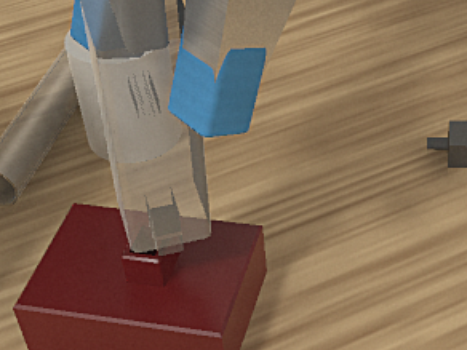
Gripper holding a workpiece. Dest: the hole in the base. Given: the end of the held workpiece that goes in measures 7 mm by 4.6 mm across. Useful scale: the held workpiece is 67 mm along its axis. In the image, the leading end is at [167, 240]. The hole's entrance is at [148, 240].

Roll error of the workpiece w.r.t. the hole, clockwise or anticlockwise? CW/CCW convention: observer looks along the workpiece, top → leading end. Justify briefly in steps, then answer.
Across its leading end, its midline runs from [154, 243] to [179, 237]
Matched to the hole, that would run from [154, 238] to [179, 242]
So it's rolled about 30° anticlockwise
Final answer: Anticlockwise

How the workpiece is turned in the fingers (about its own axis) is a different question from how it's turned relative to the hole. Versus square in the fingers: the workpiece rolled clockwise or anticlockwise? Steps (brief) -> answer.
Across its leading end, its midline runs from [154, 243] to [179, 237]
Square in the fingers, that would run from [156, 246] to [177, 234]
So it's rolled about 22° clockwise
Final answer: Clockwise

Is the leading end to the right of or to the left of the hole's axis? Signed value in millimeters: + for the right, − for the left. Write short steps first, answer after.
Leading end at [167, 240], hole at [148, 240]
Gap along the axis ≈ 0.5 mm
Pushed straight in, it lands at [167, 242]
Its miss has a component of 18.2 px to the right
Scale that way ≈ 5.58 px/mm
Offset = 18.2 / 5.58 = 3.3 mm
Final answer: +3.3

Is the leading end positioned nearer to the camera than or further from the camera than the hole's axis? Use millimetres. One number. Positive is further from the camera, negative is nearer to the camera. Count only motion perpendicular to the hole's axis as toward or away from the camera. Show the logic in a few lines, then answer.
Leading end at [167, 240], hole at [148, 240]
Gap along the axis ≈ 0.5 mm
Pushed straight in, it lands at [167, 242]
Its miss has a component of 5.6 px nearer to the camera
Scale that way ≈ 3.72 px/mm
Offset = 5.6 / 3.72 = 1.5 mm
Final answer: -1.5

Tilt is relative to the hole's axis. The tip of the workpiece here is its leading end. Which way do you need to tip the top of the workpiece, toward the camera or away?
away

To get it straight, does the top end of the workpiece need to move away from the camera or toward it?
Away

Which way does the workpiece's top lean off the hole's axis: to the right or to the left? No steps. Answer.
Right

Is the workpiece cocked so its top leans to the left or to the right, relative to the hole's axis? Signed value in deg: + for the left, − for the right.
-2

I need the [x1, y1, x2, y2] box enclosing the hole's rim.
[128, 225, 167, 255]

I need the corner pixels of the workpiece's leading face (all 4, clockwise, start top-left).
[150, 229], [175, 224], [184, 251], [158, 257]

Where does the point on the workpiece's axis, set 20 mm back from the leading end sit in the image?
[155, 157]

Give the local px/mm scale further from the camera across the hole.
3.7

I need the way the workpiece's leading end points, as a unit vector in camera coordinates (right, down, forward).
[-0.02, 0.64, 0.77]

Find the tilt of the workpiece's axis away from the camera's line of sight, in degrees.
43 degrees

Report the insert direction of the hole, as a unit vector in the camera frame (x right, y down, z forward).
[0.04, 0.70, 0.72]

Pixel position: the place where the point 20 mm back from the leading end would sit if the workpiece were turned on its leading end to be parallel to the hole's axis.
[150, 152]

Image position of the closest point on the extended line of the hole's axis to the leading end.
[148, 238]
